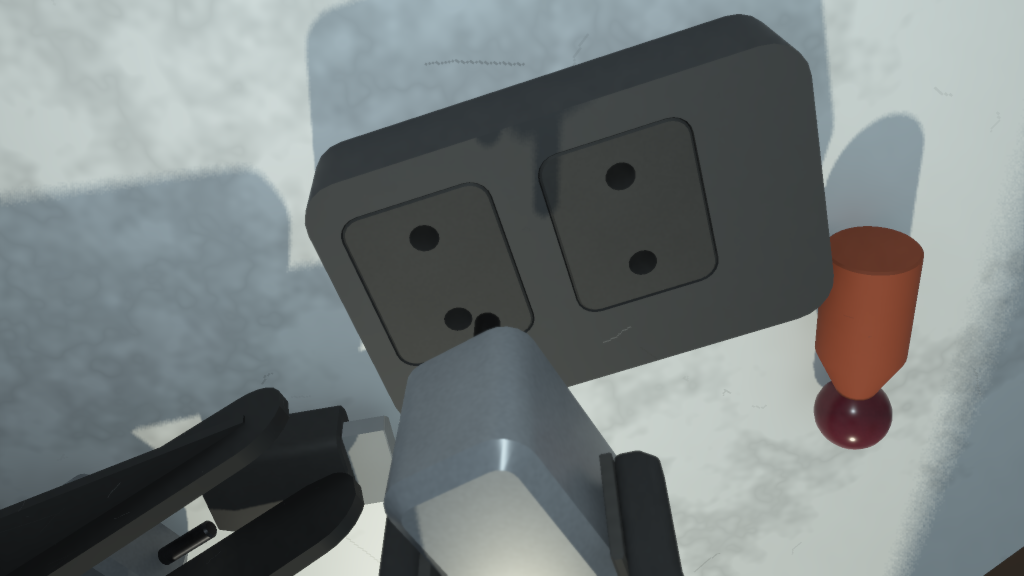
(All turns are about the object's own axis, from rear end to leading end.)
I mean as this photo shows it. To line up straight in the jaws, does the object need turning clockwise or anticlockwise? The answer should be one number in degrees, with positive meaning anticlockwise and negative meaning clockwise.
-15

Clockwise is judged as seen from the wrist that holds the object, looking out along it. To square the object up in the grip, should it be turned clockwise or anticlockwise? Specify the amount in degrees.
clockwise, 15°

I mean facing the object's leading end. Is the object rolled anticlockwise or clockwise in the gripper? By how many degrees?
clockwise, 15°
